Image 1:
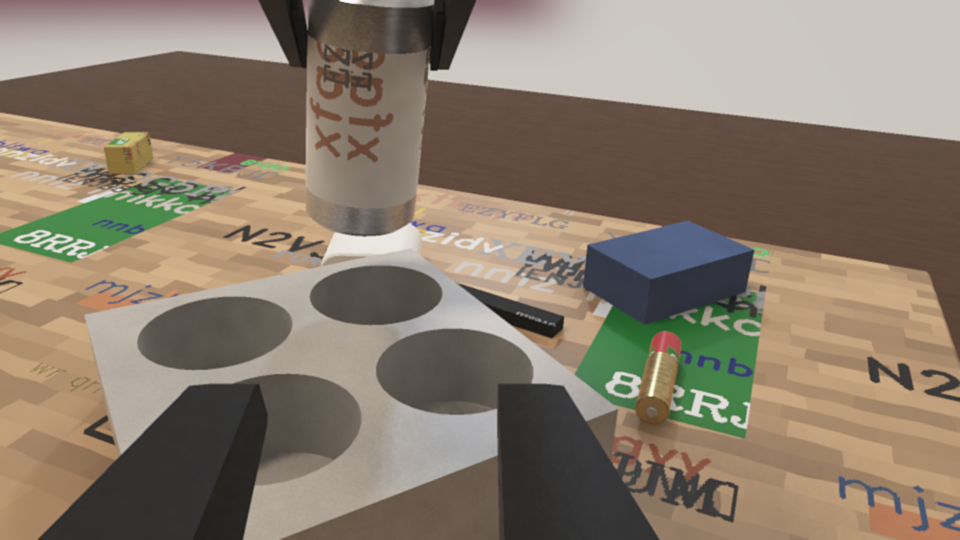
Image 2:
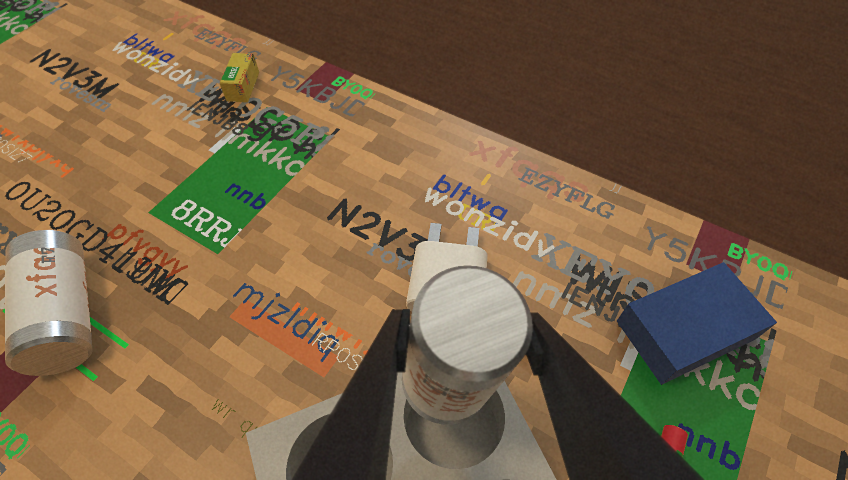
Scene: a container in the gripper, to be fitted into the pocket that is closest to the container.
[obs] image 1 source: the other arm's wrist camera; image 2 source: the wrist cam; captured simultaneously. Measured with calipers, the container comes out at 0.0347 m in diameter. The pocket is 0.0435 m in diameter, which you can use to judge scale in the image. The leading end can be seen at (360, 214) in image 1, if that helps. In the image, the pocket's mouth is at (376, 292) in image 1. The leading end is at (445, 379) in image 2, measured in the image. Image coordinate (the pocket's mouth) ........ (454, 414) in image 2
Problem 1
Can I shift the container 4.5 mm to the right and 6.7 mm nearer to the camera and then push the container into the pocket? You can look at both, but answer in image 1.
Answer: No. Tilt the container's back end 5° to the left and 5° further from the camera, pivoting on its leading end. Then make that move, and push it straight in.
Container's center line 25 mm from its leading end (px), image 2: (453, 362)
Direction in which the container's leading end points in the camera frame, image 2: [-0.08, 0.48, 0.87]
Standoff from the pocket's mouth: 25.1 mm
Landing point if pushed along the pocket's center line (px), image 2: (443, 399)
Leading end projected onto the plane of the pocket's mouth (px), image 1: (363, 284)
